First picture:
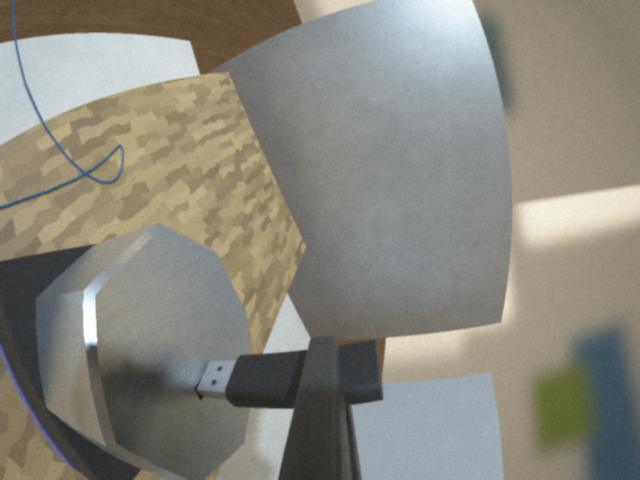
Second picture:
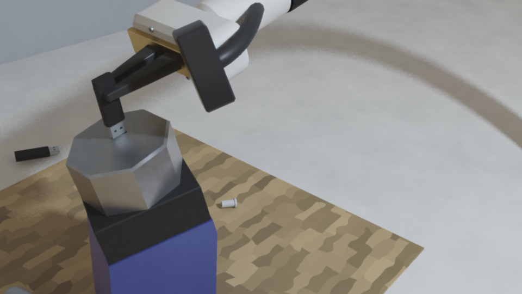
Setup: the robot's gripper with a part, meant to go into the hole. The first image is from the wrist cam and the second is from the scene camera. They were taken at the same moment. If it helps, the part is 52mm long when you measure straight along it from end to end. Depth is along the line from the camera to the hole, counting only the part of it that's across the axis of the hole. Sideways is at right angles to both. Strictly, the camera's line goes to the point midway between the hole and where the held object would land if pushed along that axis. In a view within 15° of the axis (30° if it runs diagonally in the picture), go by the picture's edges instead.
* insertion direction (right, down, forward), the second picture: [0.19, 0.77, 0.61]
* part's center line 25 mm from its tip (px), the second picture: (110, 108)
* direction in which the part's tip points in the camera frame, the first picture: [-0.96, 0.23, 0.17]
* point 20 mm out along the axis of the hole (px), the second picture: (110, 113)
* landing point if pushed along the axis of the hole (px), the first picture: (205, 379)
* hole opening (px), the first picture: (206, 383)
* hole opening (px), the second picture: (118, 133)
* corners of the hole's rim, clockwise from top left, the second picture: (110, 135), (125, 129), (127, 132), (111, 138)
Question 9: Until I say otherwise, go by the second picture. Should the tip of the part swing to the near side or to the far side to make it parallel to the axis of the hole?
near side
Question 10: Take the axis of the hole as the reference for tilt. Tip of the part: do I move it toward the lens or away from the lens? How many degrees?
Toward the lens, 3°
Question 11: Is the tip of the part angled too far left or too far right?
Too far left
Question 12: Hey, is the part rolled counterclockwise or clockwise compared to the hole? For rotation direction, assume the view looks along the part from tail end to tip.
counterclockwise
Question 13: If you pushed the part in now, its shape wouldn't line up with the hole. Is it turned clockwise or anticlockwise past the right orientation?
It's turned anticlockwise past it.
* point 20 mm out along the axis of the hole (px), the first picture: (263, 384)
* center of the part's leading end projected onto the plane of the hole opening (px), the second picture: (118, 134)
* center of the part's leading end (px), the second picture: (118, 134)
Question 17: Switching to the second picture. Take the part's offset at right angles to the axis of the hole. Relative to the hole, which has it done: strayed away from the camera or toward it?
toward
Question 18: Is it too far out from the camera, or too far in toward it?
Too far in toward the camera, 1.4 mm.
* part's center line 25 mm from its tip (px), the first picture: (277, 379)
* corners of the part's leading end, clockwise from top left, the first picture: (209, 360), (216, 369), (204, 398), (195, 389)
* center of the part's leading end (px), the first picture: (206, 379)
